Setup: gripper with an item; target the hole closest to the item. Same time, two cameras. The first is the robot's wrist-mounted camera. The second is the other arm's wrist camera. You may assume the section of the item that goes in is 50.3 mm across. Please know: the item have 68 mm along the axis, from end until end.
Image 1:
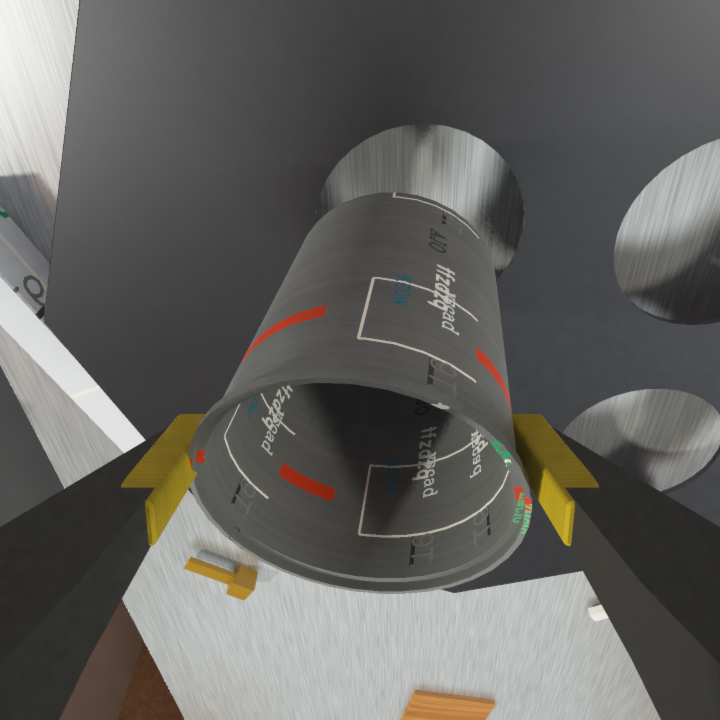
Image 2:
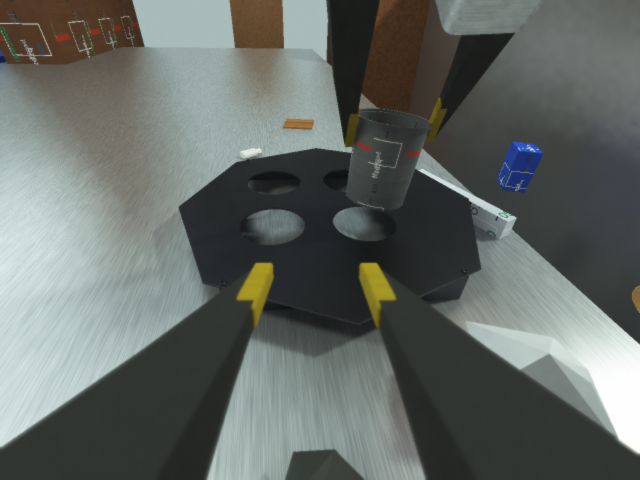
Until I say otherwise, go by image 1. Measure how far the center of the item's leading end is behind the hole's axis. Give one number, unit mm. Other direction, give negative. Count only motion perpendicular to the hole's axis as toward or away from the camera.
3.0
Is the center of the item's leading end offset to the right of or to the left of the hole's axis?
left
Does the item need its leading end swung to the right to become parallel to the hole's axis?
no
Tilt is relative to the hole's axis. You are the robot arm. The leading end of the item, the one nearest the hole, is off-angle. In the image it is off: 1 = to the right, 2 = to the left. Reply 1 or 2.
1
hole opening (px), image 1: [418, 230]
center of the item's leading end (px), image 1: [394, 284]
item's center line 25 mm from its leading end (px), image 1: [382, 347]
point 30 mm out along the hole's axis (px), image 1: [422, 286]
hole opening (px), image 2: [364, 221]
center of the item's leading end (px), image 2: [374, 196]
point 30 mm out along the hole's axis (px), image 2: [368, 192]
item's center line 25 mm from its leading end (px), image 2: [380, 170]
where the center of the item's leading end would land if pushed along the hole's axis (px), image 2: [370, 219]
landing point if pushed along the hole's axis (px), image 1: [394, 240]
